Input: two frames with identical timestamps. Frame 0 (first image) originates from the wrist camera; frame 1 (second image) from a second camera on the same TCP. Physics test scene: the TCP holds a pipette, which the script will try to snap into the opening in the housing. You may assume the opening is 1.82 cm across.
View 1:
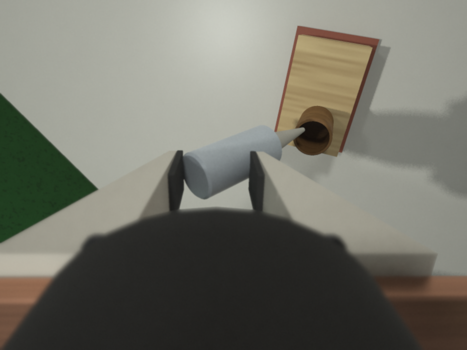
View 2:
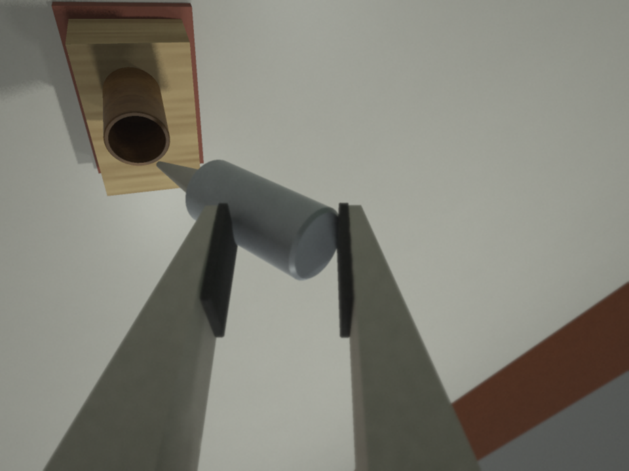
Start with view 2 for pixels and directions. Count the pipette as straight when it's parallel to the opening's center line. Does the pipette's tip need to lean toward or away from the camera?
It needs to lean toward the camera.
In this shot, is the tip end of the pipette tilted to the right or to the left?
It's tilted to the left.
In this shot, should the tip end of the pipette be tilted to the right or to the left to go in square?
It should be tilted to the right.
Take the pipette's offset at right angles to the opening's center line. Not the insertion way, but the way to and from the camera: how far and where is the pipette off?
5 mm too far from the camera
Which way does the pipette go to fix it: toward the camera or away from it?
Toward the camera, 5 mm.
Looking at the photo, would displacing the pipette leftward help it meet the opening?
Yes
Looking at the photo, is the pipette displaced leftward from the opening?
No
